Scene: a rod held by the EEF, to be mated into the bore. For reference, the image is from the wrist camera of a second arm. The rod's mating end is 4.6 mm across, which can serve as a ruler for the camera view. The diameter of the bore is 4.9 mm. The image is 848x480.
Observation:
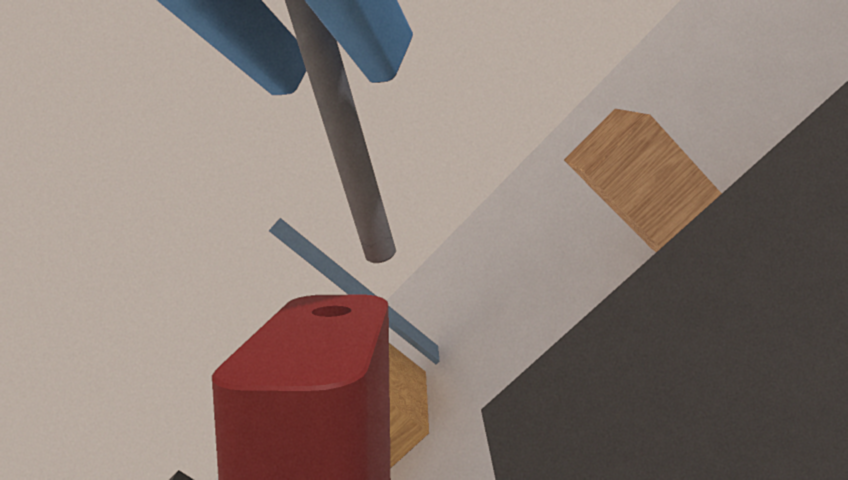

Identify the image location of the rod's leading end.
(381, 257)
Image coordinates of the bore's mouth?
(331, 311)
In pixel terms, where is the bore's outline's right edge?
(351, 310)
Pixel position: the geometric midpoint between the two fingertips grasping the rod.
(340, 70)
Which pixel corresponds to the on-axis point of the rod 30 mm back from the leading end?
(317, 41)
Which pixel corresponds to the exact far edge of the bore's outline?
(332, 305)
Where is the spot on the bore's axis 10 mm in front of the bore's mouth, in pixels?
(329, 231)
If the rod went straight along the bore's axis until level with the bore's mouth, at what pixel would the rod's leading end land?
(382, 289)
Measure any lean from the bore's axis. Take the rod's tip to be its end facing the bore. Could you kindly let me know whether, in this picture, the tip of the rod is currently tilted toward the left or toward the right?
The tip is tilted toward the right.
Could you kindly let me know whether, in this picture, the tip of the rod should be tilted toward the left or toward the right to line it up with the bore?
The tip should be tilted toward the left.
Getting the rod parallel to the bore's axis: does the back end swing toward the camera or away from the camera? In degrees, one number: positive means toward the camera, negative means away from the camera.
-14
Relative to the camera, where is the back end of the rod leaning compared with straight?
Toward the camera
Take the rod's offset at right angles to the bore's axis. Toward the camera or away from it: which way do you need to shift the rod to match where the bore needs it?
Toward
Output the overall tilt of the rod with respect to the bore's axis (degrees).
20 deg
